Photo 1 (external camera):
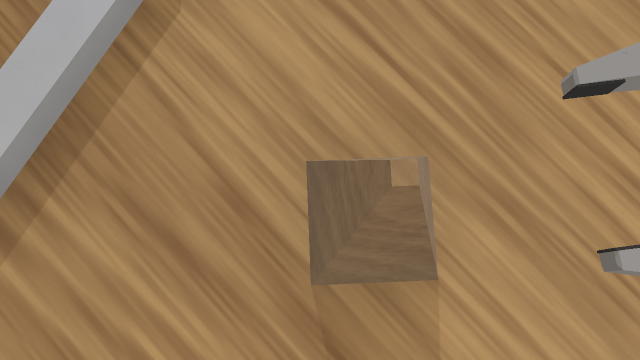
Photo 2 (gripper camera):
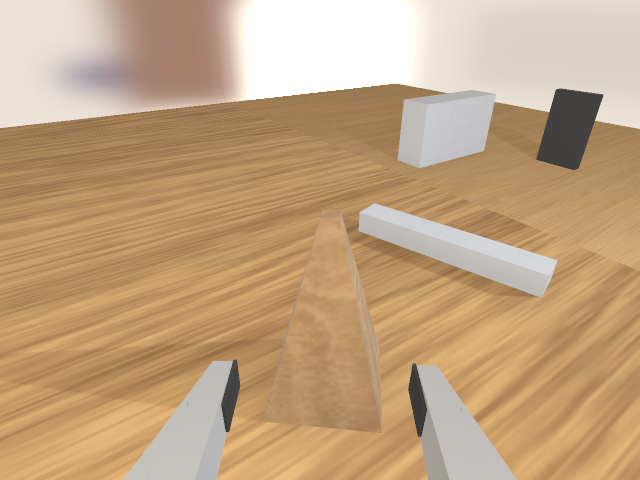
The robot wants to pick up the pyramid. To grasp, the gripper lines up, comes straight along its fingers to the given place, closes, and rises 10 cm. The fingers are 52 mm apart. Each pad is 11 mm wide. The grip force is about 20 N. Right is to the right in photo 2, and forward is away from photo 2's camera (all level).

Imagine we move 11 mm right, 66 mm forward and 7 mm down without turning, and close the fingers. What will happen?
It's held firmly, and lifts cleanly.
